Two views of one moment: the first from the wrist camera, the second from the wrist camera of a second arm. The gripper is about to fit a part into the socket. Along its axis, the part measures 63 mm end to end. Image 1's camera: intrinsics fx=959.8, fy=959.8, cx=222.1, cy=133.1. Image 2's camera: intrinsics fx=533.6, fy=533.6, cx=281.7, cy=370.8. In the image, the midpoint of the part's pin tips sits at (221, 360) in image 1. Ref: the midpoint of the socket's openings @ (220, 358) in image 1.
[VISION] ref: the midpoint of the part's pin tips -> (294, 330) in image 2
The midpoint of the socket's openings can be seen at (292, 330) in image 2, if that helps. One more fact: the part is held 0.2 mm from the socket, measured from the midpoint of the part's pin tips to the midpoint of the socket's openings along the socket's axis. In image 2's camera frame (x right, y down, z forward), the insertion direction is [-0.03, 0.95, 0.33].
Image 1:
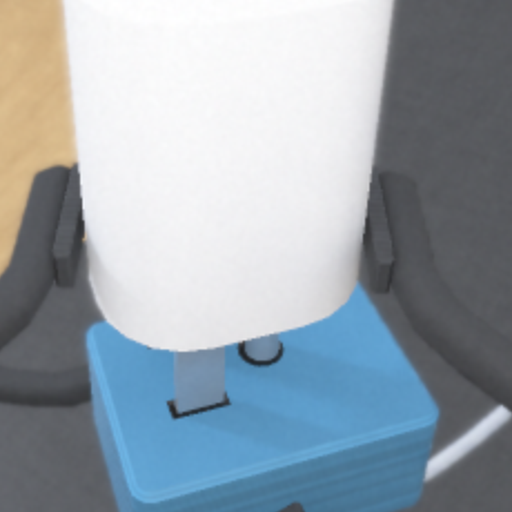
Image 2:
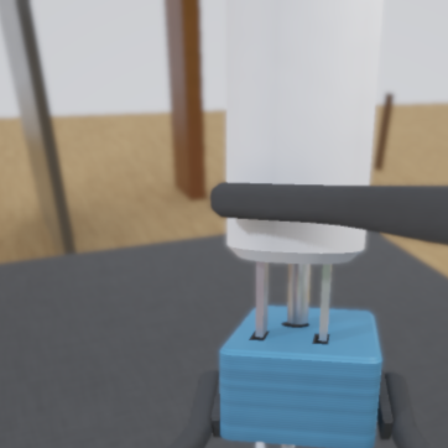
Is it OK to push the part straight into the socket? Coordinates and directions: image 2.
Yes. It's lined up and straight, so slide it straight in.
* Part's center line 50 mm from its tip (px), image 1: (226, 43)
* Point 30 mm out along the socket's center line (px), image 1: (223, 188)
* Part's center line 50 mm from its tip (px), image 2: (304, 65)
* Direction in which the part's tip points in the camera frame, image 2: [-0.03, 0.94, 0.33]
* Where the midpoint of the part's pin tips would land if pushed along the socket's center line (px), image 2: (294, 331)
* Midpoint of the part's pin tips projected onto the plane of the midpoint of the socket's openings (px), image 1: (221, 360)
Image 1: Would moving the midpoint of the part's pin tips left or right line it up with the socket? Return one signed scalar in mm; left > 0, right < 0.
0
